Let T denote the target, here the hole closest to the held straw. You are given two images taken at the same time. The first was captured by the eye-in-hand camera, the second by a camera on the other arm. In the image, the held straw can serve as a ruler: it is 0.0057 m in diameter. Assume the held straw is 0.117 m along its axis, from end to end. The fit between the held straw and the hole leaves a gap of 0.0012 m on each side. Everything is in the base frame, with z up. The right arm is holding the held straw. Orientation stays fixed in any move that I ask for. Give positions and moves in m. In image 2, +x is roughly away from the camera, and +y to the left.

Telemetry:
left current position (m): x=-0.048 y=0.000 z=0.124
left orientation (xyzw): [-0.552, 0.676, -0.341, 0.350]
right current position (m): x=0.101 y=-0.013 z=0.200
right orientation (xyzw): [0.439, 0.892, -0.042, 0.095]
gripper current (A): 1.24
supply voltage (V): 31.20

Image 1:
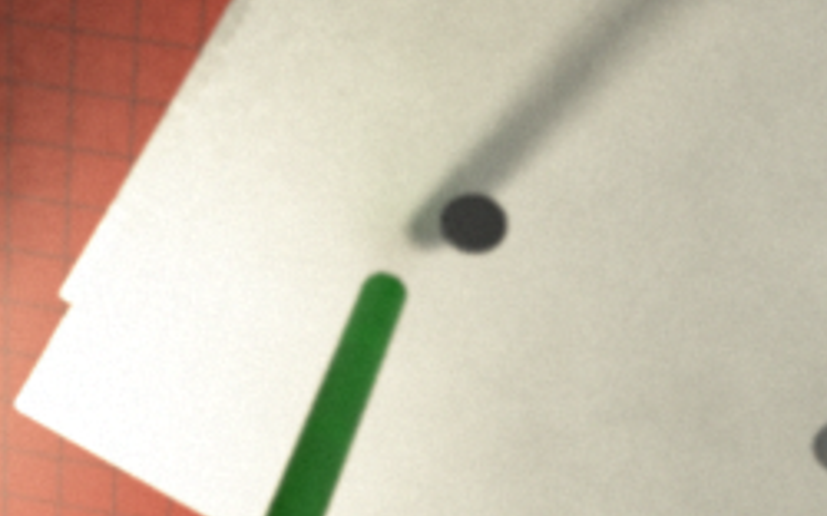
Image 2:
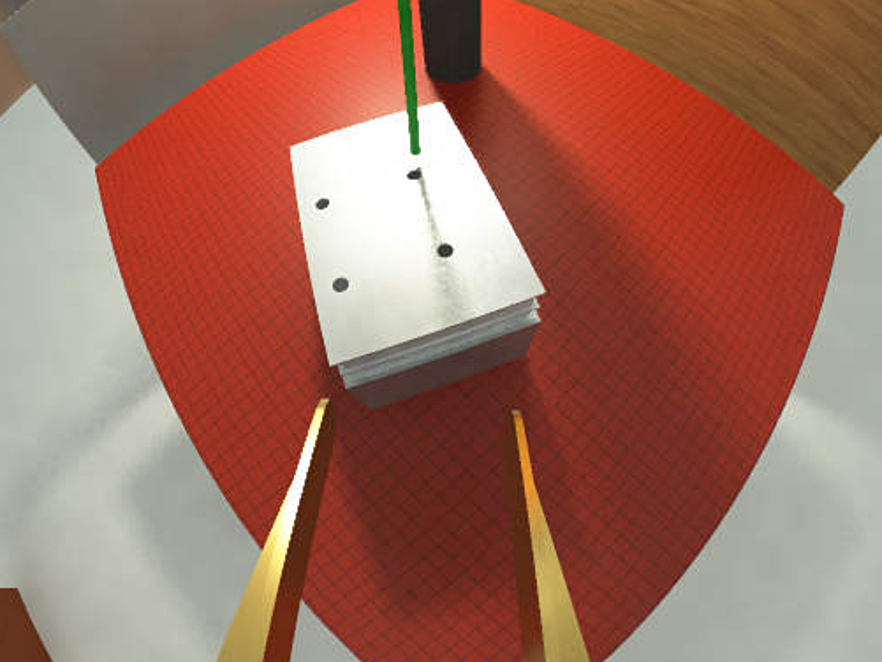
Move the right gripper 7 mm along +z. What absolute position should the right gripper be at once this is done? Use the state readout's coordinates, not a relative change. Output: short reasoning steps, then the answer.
Now at x=0.101 y=-0.013 z=0.200
Move by x=0.000 y=0.000 z=0.007
x: 0.101 + 0.000 = 0.101
y: -0.013 + 0.000 = -0.013
z: 0.200 + 0.007 = 0.207
=> x=0.101 y=-0.013 z=0.207
